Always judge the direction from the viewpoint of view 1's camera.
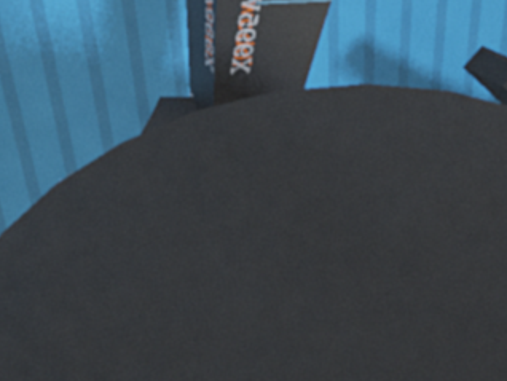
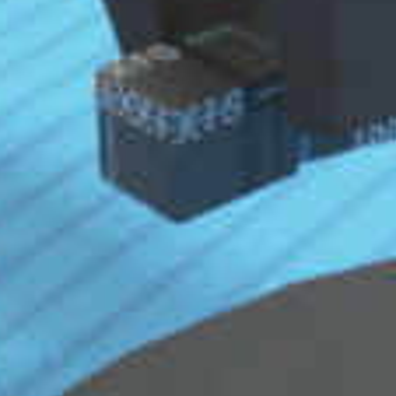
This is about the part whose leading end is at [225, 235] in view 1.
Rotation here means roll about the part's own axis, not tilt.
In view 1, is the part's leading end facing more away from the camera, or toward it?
Away
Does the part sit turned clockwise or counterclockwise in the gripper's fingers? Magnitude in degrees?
Counterclockwise, 16°
